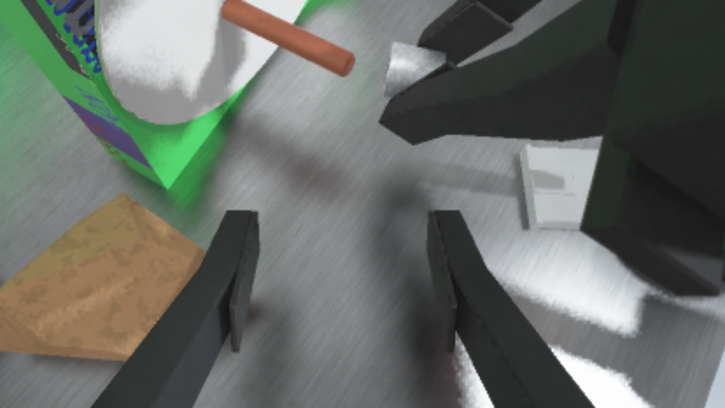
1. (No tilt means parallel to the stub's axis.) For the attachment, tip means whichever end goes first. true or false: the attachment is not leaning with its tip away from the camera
true
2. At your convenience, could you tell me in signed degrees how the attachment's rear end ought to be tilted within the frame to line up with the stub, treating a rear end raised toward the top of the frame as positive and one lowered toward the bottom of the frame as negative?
-13°
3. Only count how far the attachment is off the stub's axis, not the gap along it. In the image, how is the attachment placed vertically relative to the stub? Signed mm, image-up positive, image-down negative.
+3.5 mm
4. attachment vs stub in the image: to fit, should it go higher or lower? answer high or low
low
